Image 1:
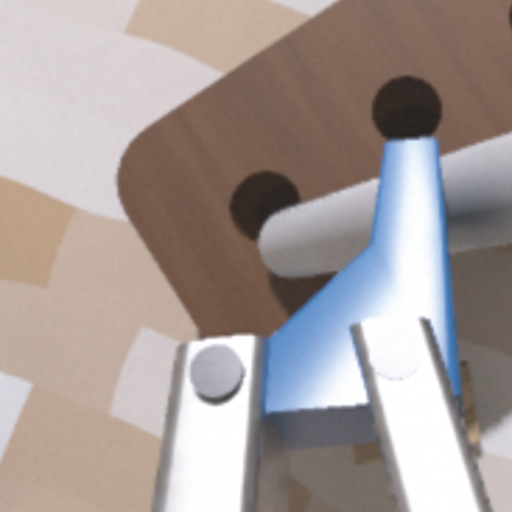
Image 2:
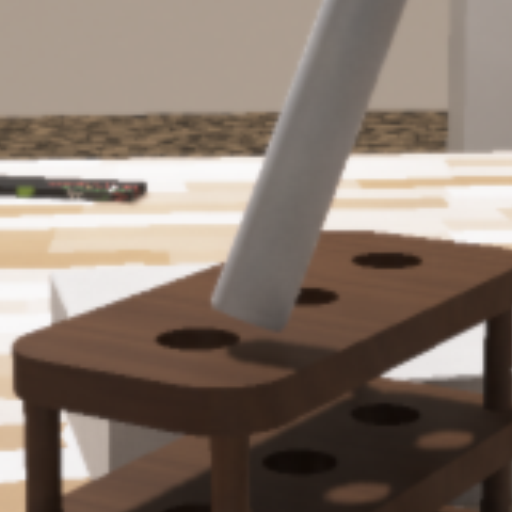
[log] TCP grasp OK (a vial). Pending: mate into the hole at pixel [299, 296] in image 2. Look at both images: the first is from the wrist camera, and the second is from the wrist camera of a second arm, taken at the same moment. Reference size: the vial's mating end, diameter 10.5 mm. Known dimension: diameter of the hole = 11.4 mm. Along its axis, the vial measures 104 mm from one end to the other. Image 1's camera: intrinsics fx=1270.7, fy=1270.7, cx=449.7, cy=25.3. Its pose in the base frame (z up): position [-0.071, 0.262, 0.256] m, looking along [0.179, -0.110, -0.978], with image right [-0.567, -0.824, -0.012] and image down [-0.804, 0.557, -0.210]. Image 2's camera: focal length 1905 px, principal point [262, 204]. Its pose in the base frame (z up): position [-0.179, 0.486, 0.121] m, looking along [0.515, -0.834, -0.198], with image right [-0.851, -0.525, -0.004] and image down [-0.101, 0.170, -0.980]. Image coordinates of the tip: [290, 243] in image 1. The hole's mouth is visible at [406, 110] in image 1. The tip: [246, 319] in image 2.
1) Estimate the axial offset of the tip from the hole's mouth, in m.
0.004 m
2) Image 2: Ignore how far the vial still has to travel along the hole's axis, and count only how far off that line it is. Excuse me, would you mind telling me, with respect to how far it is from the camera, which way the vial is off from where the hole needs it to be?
Too near the camera
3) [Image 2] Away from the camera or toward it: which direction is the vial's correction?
Away from the camera.
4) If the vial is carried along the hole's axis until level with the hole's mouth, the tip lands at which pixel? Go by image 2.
[246, 346]
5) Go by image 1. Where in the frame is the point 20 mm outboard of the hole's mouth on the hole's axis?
[400, 90]
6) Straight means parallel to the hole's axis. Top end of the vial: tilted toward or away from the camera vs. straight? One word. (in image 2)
away
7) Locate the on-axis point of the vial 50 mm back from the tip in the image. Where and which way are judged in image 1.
[405, 215]
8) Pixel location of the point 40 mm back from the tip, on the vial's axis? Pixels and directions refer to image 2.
[351, 36]
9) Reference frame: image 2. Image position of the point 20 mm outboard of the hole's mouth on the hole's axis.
[299, 162]
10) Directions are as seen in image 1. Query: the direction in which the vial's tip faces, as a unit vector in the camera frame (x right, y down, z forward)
[-0.39, 0.22, 0.89]
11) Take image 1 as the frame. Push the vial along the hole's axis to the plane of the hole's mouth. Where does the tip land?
[293, 244]
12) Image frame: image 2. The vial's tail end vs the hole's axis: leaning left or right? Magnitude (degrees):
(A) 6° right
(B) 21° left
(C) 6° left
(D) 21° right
D
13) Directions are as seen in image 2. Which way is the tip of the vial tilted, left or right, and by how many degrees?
Left, 21 degrees
